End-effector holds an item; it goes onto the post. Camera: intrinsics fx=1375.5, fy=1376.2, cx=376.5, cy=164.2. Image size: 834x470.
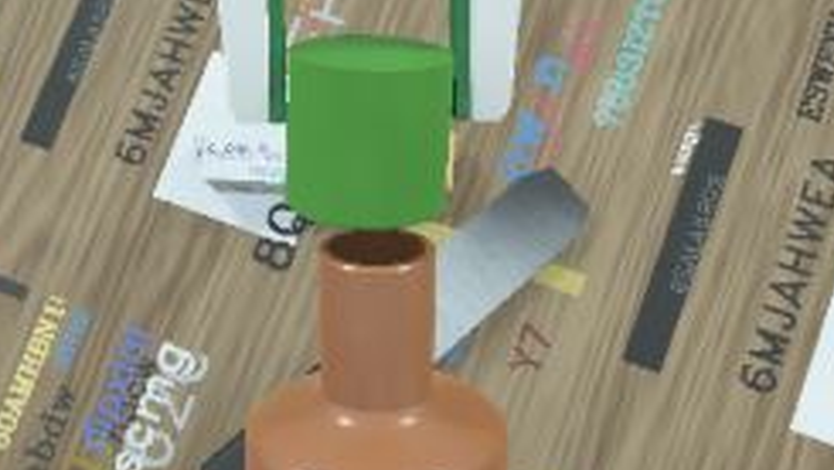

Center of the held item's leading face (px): (365, 203)
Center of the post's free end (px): (376, 247)
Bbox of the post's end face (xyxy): [317, 226, 436, 269]
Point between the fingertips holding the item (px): (369, 120)
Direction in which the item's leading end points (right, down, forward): [-0.04, 0.96, 0.29]
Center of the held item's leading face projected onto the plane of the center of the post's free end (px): (365, 237)
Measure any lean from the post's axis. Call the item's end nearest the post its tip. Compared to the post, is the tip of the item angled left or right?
Left.
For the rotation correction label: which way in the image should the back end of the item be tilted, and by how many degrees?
Left, 2°
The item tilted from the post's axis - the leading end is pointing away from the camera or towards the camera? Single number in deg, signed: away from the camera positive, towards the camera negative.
-1
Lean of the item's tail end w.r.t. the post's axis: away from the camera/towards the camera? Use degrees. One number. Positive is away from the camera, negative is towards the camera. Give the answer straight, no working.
1
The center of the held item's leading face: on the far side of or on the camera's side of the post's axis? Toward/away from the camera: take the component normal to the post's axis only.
Far side
